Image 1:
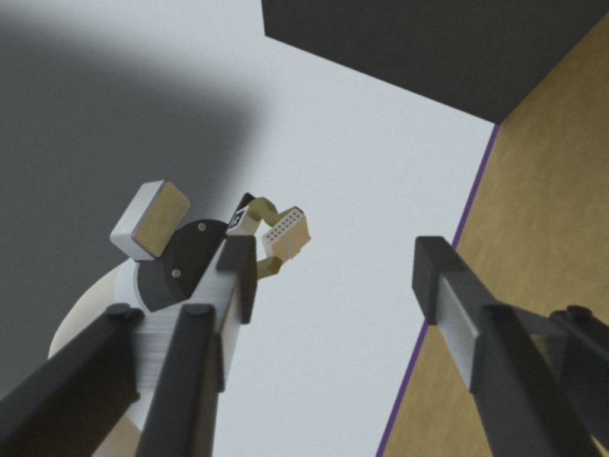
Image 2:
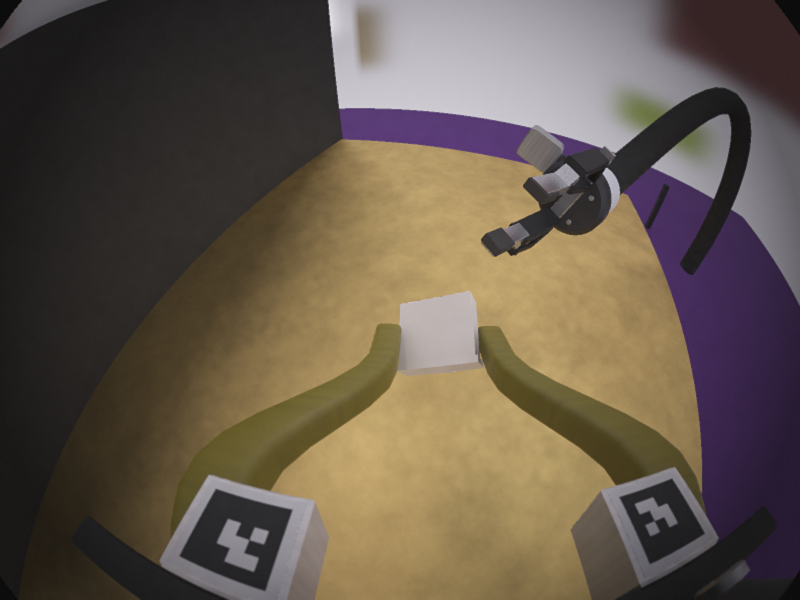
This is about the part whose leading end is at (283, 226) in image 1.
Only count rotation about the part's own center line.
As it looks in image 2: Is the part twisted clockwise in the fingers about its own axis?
no
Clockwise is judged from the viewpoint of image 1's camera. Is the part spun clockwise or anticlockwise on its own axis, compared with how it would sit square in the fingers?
clockwise
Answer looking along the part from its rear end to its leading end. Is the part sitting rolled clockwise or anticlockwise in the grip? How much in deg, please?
24° anticlockwise
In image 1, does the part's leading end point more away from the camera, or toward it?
toward
